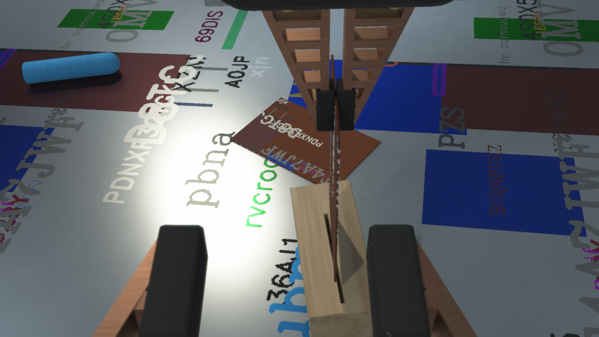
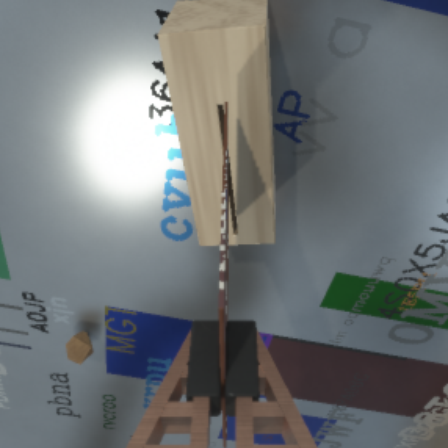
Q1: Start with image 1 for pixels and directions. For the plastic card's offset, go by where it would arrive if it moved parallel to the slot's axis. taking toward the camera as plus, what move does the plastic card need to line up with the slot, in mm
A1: +5.0 mm
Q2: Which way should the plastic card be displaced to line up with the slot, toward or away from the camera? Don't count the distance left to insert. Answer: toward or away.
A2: toward
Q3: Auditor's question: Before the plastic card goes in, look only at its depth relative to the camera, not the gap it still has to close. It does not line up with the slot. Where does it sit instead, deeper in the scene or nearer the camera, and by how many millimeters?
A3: Deeper in the scene, 5.0 mm
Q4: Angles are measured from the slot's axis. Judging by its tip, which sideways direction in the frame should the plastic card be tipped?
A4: Right
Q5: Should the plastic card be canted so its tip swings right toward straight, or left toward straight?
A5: Right
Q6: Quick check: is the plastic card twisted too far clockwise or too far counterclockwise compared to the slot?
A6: clockwise
